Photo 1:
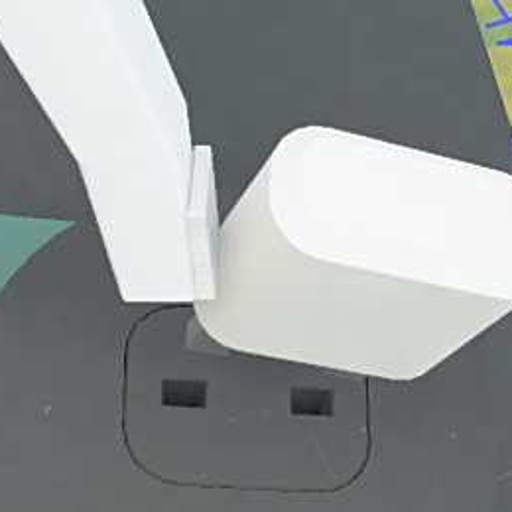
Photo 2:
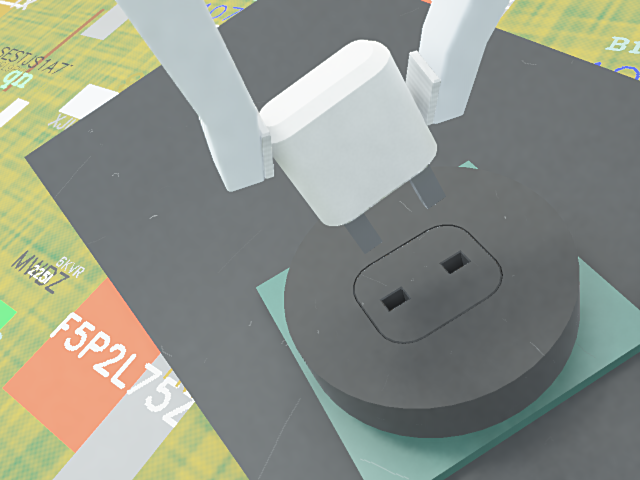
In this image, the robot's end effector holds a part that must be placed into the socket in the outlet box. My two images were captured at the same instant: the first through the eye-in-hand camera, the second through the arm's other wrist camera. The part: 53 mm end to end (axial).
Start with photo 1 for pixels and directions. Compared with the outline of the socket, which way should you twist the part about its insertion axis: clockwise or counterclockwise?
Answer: Twist it counterclockwise.
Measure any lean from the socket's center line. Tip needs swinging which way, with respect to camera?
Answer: Toward the camera.
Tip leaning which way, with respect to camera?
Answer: Away from the camera.
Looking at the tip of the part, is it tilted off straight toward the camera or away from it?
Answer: Away
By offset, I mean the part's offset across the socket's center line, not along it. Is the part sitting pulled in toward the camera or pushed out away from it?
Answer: Pulled in toward the camera, 4.0 mm.
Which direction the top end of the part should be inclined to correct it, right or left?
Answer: It should be inclined to the left.
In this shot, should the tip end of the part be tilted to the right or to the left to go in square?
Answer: It should be tilted to the right.
